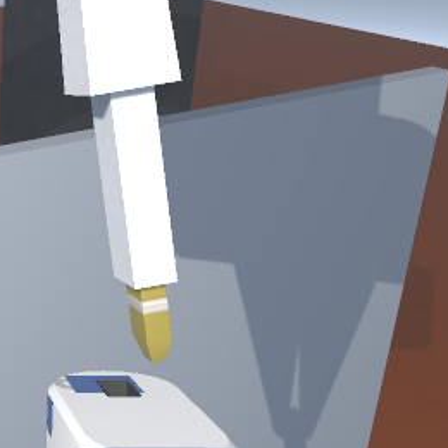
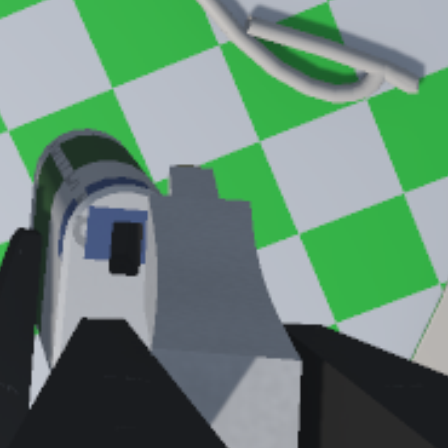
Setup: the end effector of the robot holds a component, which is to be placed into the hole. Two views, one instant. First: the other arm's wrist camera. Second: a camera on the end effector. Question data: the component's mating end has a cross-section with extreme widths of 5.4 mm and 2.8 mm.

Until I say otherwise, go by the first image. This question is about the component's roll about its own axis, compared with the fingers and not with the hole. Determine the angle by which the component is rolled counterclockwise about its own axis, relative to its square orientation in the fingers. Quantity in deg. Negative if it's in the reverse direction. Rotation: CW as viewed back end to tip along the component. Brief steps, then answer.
Across its tip, its midline runs from (147, 359) to (161, 356)
Square in the fingers, that would run from (147, 359) to (161, 356)
So it's rolled about 0°
Answer: 0
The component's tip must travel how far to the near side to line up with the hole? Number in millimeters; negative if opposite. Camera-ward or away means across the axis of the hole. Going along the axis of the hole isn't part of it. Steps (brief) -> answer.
The first image: tip at (154, 357), hole at (117, 388)
The second image: tip at (186, 184), hole at (125, 248)
Let g be the gap along the axis, d the offset away from the first image's camera, and s the offset to the right in the first image
s ≈ 3.6 mm
In the first image it looks 3.6 mm out along the axis: 0.96 g + 0.28 d = 3.6
In the second image it looks 9.6 mm across the axis (right is positive): 0.78 d + 0.63 s = 9.6
Solving: g = 1.0 mm, d = 9.4 mm
Answer: +9.4
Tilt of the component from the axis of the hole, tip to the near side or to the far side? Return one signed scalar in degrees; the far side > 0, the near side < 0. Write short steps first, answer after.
If it were straight, the component would be seen about 75° from end-on
It's seen about 73° from end-on
Its back end leans 75 - 73 = 2° to the near side, so its tip points to the far side
Answer: +2
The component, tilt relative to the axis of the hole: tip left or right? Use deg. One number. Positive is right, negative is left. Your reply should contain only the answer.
+10
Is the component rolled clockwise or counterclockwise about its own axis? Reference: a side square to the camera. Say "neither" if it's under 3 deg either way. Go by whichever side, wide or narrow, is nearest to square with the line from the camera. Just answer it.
counterclockwise
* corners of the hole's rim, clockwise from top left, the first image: (94, 379), (127, 379), (142, 397), (107, 397)
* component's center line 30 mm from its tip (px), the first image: (120, 84)
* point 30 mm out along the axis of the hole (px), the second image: (178, 337)
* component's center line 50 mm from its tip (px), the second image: (206, 322)
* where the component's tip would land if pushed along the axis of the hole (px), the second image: (185, 182)
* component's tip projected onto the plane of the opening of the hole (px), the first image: (154, 366)
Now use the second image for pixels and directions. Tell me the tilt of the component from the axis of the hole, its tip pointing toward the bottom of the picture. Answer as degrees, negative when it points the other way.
+1
